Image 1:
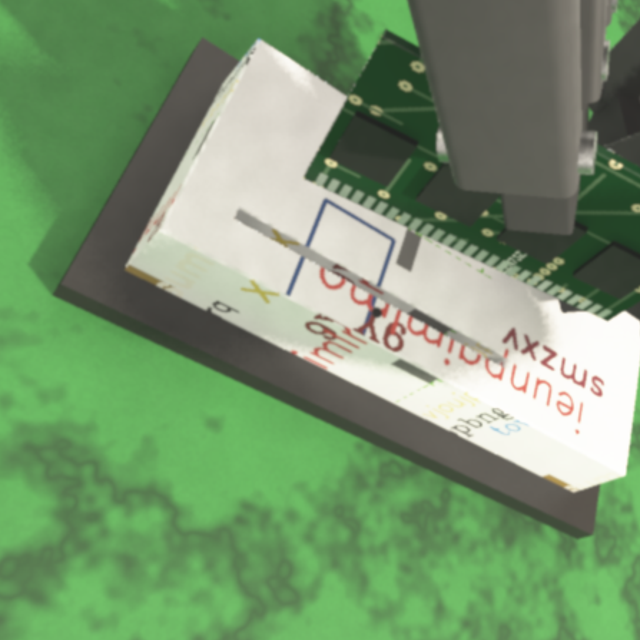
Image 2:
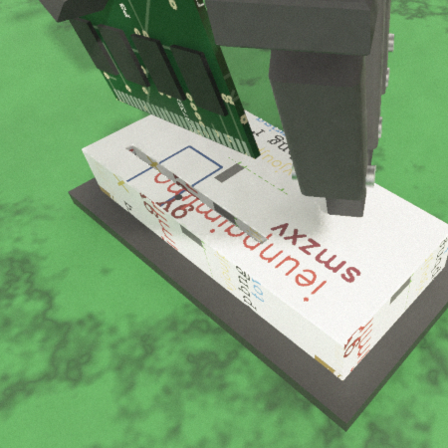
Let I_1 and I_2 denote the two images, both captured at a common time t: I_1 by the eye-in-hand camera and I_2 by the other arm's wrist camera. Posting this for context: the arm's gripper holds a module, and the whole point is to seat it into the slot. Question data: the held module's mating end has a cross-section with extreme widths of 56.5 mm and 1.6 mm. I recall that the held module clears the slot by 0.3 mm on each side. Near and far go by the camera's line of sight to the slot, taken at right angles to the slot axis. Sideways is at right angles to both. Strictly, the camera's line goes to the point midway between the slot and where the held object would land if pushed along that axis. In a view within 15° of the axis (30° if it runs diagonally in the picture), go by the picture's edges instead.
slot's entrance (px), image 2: (191, 189)
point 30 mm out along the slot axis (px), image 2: (162, 92)
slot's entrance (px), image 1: (382, 293)
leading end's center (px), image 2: (180, 124)

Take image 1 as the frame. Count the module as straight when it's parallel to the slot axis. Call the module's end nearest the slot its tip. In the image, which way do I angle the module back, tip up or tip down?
Tip up

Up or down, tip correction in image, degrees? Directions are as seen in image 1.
Up 6°
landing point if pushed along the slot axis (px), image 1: (395, 297)
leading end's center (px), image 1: (465, 251)
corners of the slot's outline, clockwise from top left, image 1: (241, 208), (506, 357), (504, 367), (236, 218)

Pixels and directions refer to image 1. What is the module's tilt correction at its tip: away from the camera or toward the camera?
The tip needs 10° toward the camera.

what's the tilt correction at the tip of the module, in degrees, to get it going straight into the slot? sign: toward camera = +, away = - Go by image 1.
+10°
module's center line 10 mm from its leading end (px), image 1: (490, 226)

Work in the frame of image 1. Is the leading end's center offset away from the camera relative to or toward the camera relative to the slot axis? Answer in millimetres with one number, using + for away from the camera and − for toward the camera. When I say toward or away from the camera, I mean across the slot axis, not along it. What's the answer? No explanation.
1.9

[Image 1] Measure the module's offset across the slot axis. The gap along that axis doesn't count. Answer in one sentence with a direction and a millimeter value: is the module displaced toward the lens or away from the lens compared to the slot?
It is displaced 1.9 mm away from the lens.
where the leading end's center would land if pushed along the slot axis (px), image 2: (199, 193)
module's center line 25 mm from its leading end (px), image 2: (127, 18)
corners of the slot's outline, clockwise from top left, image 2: (126, 148), (133, 144), (267, 238), (260, 243)
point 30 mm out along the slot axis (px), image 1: (479, 226)

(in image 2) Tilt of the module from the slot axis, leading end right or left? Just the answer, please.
right
